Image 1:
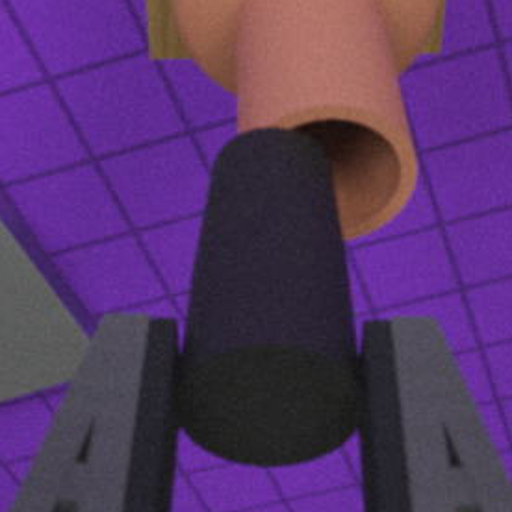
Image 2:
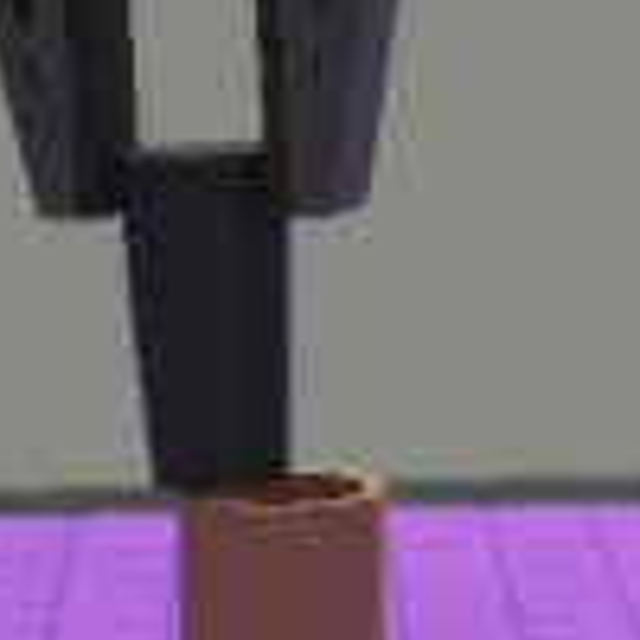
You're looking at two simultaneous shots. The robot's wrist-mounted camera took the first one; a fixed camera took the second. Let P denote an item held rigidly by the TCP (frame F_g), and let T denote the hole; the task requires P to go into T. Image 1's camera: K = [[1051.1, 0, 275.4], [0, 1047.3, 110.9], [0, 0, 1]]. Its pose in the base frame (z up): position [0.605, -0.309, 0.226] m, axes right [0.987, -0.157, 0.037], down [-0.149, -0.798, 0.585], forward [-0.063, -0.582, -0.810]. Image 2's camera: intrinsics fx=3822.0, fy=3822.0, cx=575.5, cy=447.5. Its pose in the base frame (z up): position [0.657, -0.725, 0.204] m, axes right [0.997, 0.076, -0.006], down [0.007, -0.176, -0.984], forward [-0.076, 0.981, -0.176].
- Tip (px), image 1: (271,174)
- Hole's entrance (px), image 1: (328,177)
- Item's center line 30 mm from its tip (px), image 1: (269,401)
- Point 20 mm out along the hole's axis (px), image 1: (344,314)
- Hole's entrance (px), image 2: (281,488)
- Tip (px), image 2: (222,479)
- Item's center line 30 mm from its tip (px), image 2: (202,157)
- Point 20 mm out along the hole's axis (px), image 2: (277,273)
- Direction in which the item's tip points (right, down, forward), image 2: [0.05, 0.99, 0.16]
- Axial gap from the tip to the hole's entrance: 0.4 mm
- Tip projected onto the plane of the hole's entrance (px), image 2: (222,484)
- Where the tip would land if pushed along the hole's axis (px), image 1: (271,172)

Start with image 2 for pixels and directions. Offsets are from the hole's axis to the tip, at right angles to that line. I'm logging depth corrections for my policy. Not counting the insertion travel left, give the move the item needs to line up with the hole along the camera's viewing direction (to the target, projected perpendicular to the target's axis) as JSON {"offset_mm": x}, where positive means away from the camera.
{"offset_mm": -2.7}

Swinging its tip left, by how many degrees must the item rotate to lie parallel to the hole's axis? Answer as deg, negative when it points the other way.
2

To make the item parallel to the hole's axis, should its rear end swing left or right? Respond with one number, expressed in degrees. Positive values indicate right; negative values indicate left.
2

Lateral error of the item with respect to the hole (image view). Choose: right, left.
Left

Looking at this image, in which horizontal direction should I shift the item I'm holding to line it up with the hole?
To the right.

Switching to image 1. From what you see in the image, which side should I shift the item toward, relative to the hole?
The right

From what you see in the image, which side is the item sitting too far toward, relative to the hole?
The left

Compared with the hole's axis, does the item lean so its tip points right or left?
Right

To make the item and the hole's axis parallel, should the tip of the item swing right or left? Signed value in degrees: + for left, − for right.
2
